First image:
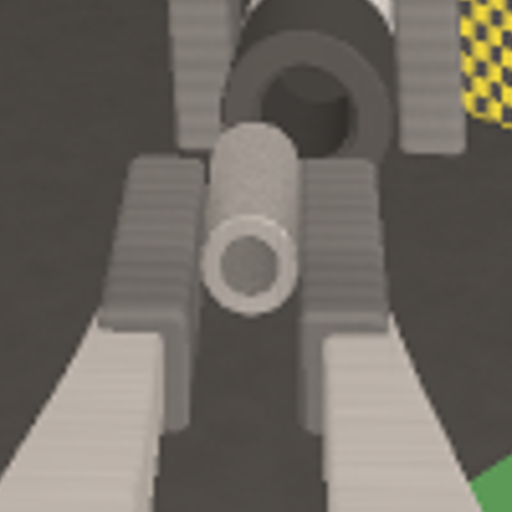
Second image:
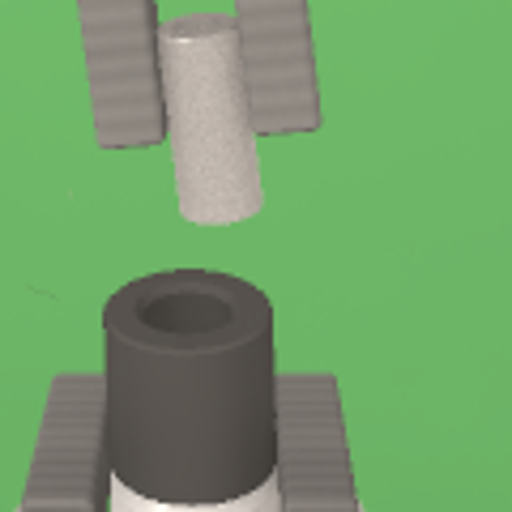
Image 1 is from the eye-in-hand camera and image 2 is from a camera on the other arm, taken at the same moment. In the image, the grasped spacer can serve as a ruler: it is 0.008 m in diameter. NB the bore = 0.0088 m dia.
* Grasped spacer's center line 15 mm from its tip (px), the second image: (201, 56)
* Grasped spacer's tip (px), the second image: (221, 206)
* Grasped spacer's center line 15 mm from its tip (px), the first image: (250, 247)
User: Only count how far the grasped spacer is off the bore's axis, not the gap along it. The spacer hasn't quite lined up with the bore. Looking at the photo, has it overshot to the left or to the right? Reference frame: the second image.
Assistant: It has overshot to the right.
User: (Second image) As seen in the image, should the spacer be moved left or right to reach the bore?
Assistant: Left
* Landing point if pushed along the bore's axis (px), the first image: (267, 118)
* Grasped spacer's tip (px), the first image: (255, 166)
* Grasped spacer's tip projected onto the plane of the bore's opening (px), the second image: (225, 306)
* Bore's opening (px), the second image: (187, 307)
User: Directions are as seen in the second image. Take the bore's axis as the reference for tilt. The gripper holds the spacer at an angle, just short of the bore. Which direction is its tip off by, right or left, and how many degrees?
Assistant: Right, 5 degrees
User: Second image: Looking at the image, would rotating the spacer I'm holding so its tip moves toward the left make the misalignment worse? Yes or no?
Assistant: No
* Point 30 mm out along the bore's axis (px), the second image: (175, 7)
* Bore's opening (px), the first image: (305, 118)
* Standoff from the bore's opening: 10 mm
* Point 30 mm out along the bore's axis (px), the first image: (272, 277)
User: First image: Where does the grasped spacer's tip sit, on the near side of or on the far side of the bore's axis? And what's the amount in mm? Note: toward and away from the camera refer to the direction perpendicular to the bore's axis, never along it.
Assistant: Far side, 1 mm
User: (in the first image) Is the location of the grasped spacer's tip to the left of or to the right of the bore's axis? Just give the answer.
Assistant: Left
